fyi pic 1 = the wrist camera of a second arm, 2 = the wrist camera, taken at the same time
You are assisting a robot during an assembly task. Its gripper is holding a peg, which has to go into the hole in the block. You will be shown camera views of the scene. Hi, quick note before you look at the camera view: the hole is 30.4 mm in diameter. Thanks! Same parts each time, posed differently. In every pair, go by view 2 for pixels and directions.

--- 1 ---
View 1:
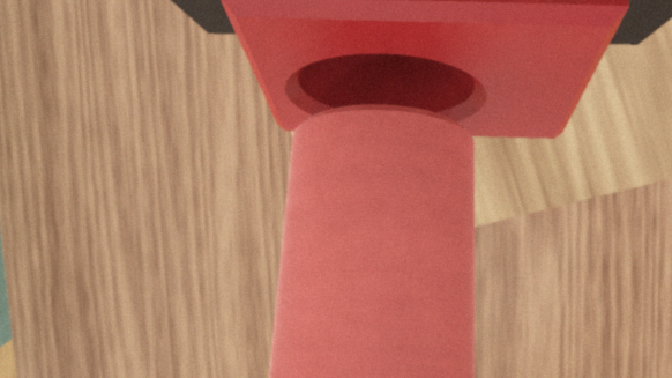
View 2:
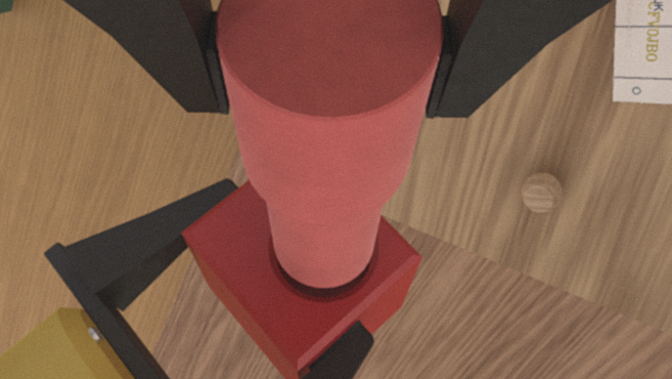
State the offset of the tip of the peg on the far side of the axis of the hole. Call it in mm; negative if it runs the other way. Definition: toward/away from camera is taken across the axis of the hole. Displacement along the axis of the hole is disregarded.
0.0
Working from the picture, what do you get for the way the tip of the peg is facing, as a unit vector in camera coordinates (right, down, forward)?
[0.00, 0.46, 0.89]

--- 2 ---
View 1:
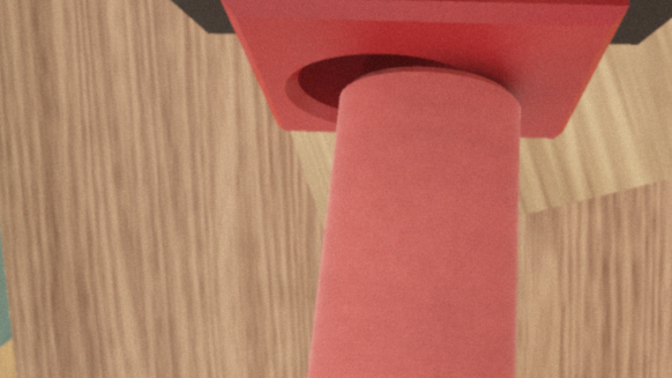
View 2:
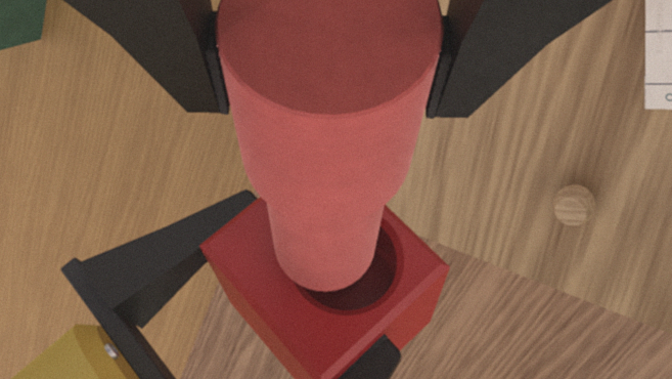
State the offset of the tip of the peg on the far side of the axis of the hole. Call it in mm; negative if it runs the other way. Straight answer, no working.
4.8
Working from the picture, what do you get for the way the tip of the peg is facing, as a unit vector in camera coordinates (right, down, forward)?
[0.00, 0.47, 0.88]

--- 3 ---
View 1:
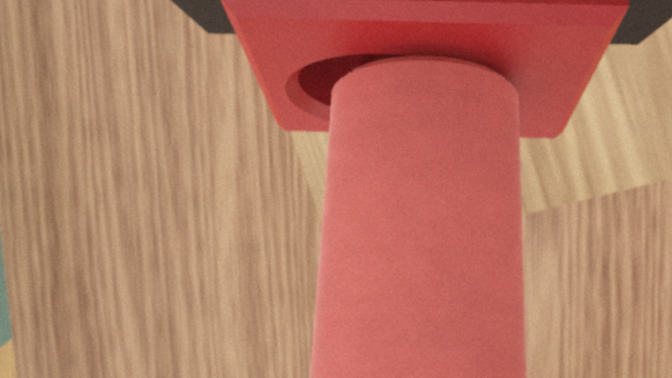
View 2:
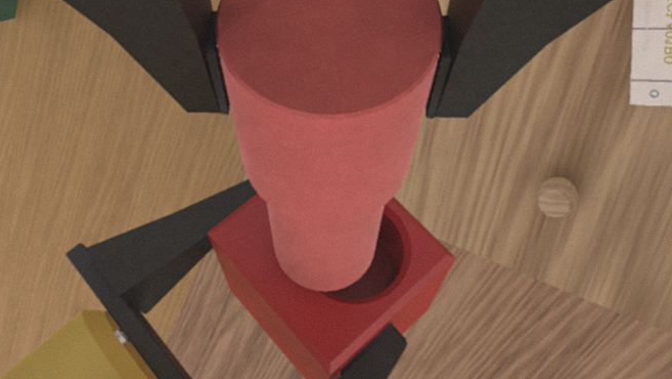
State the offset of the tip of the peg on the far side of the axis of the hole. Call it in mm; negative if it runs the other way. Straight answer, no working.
0.1
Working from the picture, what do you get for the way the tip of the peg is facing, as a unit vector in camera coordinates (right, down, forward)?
[0.00, 0.47, 0.88]
